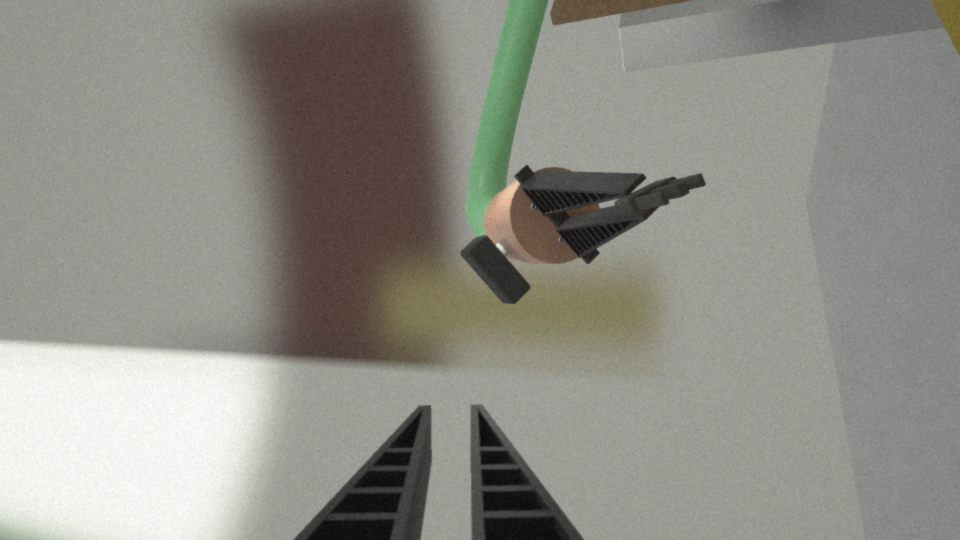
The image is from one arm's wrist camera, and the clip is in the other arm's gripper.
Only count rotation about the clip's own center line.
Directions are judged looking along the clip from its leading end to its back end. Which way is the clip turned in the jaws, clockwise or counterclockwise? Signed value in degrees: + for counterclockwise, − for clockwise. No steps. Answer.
-17
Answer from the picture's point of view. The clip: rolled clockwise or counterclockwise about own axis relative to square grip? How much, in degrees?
Clockwise, 17 degrees
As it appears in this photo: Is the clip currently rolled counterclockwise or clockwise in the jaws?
Clockwise
